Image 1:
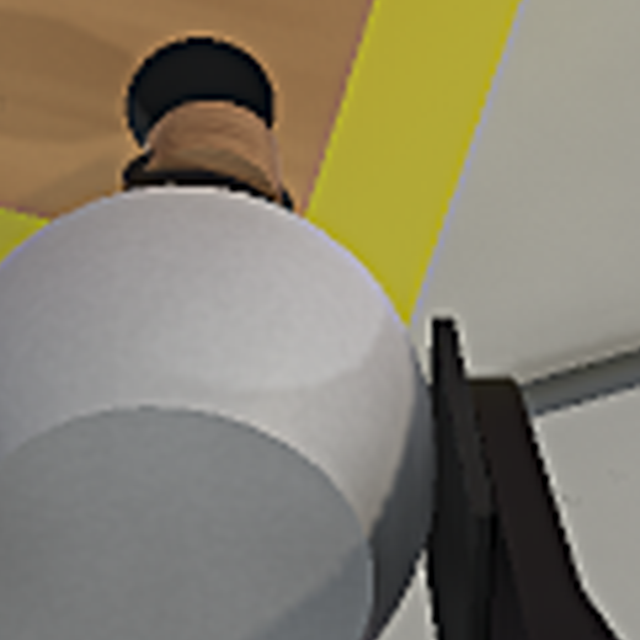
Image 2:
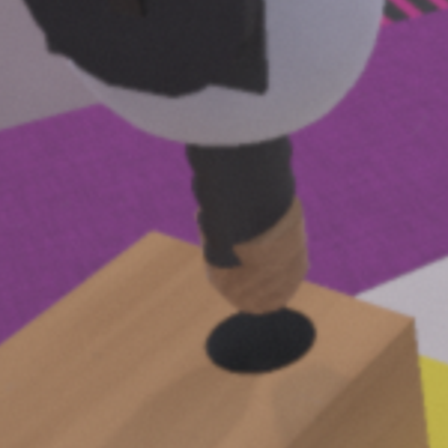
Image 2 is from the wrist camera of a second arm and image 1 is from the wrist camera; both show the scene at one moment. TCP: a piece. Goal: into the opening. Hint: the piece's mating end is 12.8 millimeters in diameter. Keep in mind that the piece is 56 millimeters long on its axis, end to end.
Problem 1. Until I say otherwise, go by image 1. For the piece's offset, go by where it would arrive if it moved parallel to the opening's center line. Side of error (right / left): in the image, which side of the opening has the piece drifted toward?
Right
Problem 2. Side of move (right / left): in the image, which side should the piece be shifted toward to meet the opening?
Left
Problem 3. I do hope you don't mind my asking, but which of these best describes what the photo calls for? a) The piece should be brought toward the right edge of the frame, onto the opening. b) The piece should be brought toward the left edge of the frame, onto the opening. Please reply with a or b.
b
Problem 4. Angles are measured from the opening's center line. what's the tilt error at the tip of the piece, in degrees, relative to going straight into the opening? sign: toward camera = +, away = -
+5.0°
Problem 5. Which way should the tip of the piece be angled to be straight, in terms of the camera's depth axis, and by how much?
Away from the camera, 5.0°
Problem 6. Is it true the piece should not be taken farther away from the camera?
Yes
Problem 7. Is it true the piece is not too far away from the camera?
No
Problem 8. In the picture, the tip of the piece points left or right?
right
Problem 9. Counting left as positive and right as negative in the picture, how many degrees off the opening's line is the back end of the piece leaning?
3.0°
